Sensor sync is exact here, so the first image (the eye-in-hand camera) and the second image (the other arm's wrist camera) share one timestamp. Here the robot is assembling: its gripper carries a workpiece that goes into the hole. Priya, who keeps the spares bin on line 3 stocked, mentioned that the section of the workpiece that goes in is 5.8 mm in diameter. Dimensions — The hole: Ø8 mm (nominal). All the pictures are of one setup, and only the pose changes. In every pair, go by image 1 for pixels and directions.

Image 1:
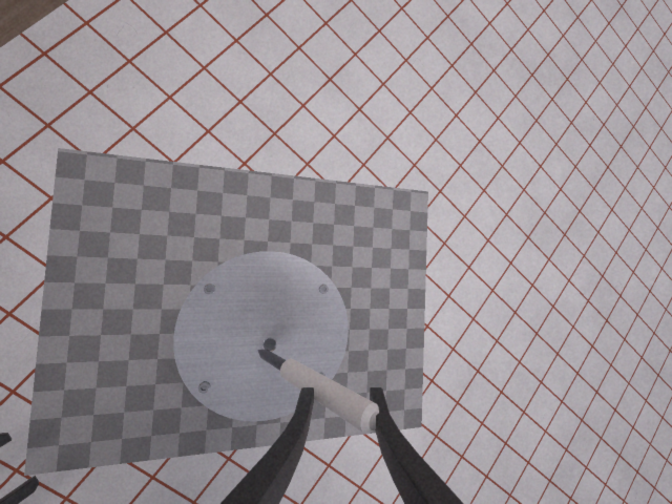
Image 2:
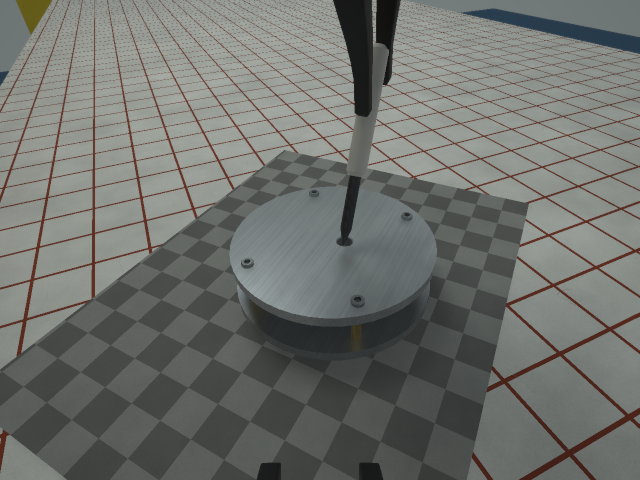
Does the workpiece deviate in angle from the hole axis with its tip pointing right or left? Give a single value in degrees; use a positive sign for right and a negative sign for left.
-28
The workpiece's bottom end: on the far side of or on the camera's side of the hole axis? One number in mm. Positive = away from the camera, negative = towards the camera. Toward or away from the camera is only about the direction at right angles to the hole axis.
+2.9
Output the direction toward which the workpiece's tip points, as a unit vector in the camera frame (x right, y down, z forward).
[-0.67, 0.05, 0.74]

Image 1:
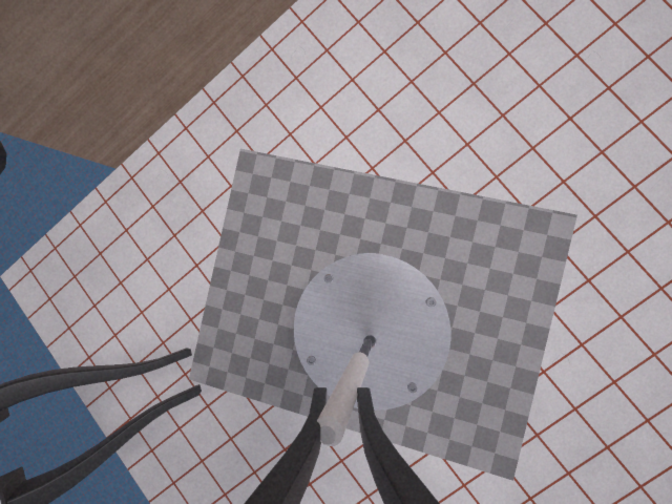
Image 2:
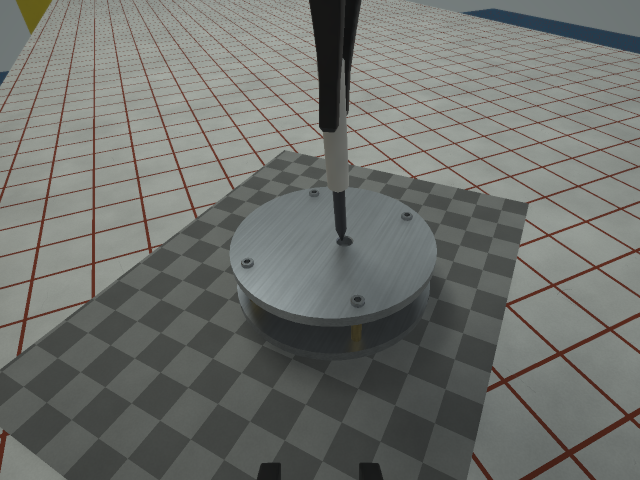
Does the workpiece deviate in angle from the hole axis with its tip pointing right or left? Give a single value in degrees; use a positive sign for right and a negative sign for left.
+8
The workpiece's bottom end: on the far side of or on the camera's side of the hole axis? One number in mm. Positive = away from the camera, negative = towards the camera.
-1.5
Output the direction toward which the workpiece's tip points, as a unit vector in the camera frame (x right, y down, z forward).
[0.25, 0.03, 0.97]
